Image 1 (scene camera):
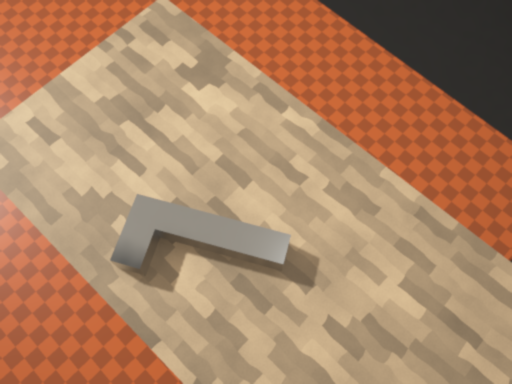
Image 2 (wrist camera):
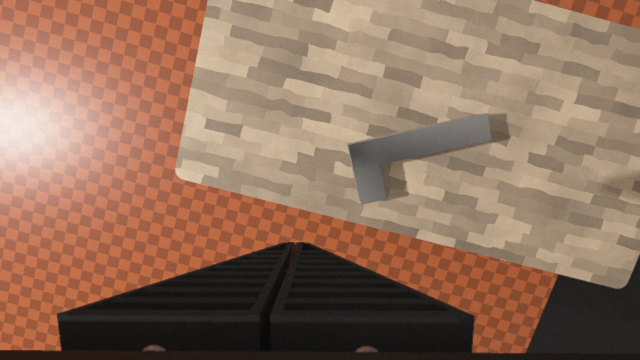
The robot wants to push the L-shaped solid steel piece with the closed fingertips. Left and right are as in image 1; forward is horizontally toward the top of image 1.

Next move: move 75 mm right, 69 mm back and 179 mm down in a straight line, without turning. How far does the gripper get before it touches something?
All the way
